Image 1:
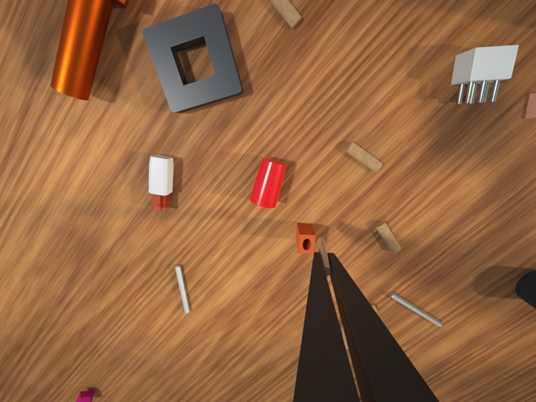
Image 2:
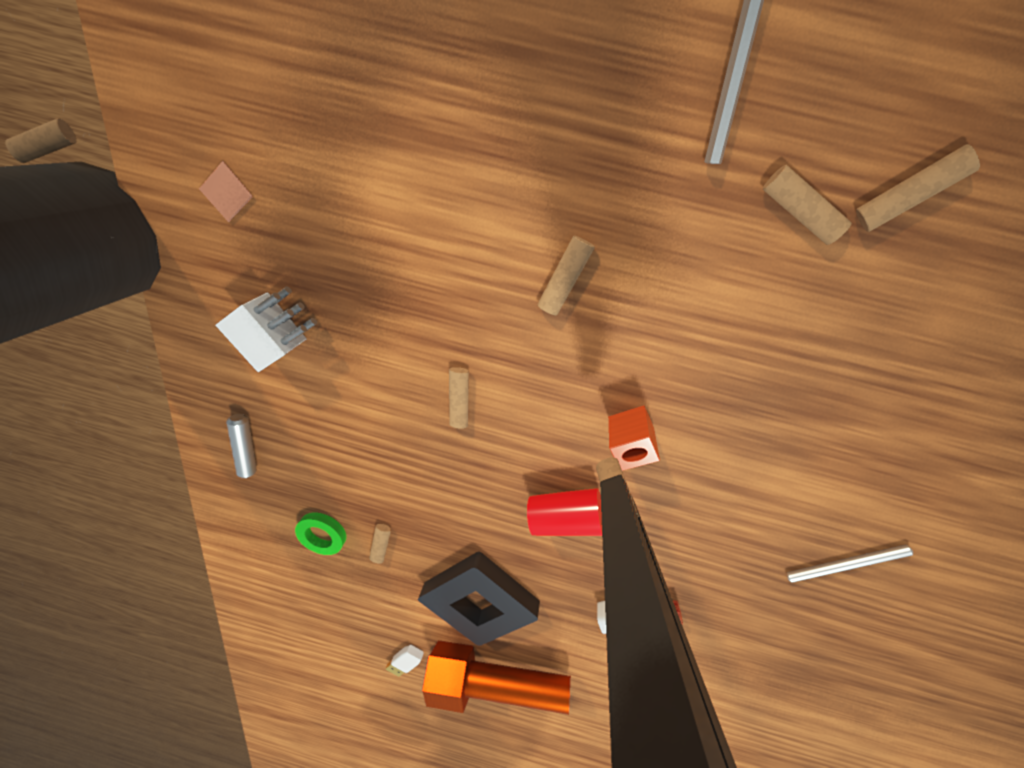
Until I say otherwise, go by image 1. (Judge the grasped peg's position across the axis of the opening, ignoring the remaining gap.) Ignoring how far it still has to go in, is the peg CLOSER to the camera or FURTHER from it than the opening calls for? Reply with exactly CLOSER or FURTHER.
CLOSER

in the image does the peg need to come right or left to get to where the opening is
left

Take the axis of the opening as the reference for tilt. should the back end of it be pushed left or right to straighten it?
right

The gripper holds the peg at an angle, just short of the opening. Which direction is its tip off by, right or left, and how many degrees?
Right, 5 degrees

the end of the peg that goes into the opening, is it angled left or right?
right

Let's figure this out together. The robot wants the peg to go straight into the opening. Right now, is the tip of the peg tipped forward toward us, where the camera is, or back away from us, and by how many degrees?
Forward toward us, 9 degrees.
